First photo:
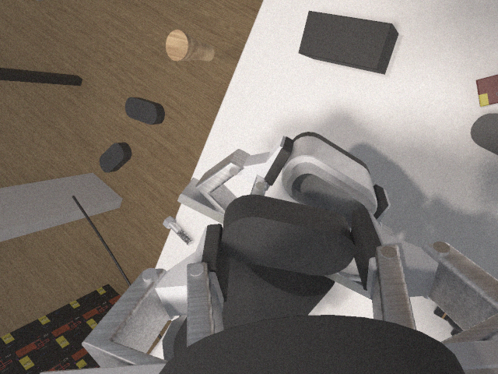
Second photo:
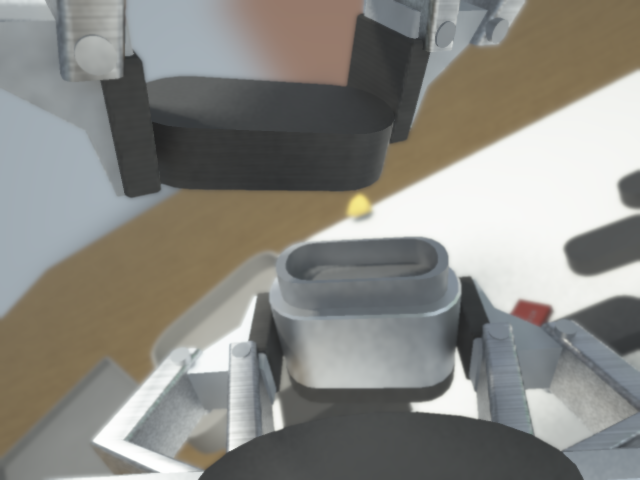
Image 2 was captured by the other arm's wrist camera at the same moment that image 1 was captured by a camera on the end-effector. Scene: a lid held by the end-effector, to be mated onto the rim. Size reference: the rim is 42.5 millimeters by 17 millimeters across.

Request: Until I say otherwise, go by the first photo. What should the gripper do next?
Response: Swing the lid's rear end 10 deg to the left and 10 deg nearer to the camera, pivoting on its leading end. Twist it 13 deg clockwise, as seen from its rear end. Shift the lid 16.7 mm to the right and 5.2 mm further from the camera. Then guide it straight on.
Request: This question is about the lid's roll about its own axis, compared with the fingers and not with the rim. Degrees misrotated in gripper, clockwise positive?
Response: +23°
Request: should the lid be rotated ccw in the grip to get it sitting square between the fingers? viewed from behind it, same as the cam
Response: yes
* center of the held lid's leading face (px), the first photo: (286, 224)
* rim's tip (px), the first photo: (329, 201)
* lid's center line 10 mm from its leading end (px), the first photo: (288, 243)
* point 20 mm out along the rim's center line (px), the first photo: (329, 225)
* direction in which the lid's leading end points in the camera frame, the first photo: [0.00, -0.60, 0.80]
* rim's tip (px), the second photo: (360, 258)
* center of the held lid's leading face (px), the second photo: (266, 160)
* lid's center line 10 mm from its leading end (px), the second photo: (268, 114)
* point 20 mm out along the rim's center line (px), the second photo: (354, 187)
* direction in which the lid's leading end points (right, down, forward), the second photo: [-0.12, 0.76, 0.64]
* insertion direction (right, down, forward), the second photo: [0.11, 0.81, 0.58]
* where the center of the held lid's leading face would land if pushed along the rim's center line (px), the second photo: (290, 271)
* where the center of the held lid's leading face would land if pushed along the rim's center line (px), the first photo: (292, 188)
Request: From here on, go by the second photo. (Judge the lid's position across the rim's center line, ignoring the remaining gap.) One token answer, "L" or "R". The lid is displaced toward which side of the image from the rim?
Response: L
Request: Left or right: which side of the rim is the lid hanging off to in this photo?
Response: left
